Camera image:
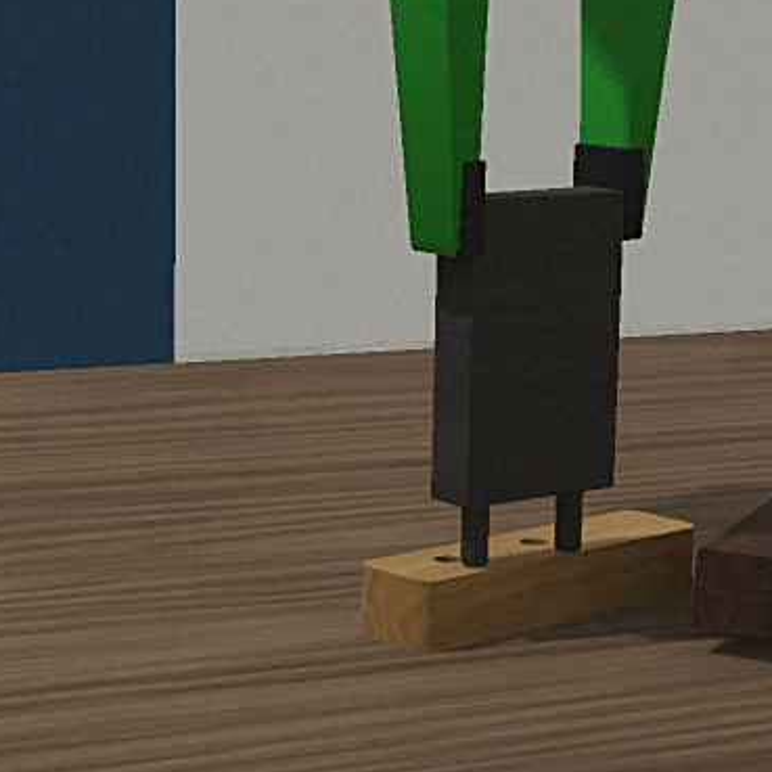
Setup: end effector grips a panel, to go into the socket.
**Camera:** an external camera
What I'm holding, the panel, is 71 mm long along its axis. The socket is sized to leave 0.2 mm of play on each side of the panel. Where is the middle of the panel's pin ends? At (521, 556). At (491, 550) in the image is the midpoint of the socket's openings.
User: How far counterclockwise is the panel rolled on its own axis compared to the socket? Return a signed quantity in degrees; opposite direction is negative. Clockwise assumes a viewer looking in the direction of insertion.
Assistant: -5
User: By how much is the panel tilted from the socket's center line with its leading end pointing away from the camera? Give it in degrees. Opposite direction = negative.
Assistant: 0
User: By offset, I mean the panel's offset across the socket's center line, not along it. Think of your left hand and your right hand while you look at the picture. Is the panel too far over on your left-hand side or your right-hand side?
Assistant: It's too far over on the right-hand side.
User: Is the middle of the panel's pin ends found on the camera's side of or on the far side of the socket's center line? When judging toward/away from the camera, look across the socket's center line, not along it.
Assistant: camera's side
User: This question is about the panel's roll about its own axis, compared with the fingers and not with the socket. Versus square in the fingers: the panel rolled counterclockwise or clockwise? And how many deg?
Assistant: 5° clockwise
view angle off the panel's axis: 77°
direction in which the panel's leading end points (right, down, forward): [-0.02, 0.98, 0.21]
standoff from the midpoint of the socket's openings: 0.2 mm
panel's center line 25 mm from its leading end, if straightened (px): (525, 431)
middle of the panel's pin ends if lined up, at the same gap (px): (491, 549)
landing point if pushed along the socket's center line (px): (521, 557)
